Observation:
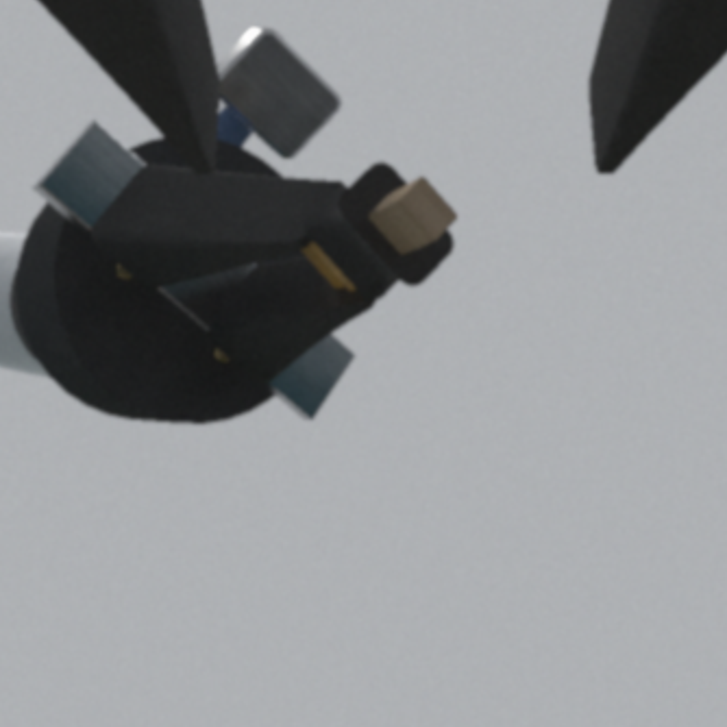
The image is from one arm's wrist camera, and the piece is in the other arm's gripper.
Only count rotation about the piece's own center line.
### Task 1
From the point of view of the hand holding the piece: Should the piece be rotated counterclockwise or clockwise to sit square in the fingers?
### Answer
clockwise
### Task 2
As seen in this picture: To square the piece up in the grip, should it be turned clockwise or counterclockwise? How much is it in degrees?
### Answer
counterclockwise, 9°
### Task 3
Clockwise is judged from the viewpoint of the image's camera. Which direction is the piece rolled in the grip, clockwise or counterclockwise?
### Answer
clockwise
